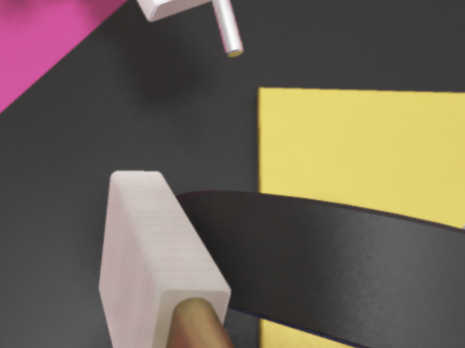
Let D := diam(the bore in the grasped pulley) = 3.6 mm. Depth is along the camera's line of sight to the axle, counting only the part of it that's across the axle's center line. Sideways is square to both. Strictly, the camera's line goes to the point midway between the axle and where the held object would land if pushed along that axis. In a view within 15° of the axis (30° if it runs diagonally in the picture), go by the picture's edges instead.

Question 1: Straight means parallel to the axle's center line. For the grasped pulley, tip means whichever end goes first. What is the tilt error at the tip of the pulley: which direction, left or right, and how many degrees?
Right, 20°
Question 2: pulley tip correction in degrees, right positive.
-20
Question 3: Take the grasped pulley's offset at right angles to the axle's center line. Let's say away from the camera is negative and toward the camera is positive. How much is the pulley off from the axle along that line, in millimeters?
+3 mm
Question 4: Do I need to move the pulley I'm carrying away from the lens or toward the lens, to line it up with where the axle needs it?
I need to move it away from the lens.
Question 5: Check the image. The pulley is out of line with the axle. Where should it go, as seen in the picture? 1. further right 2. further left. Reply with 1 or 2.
2
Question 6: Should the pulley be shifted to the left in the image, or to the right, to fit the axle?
It should be shifted to the left.
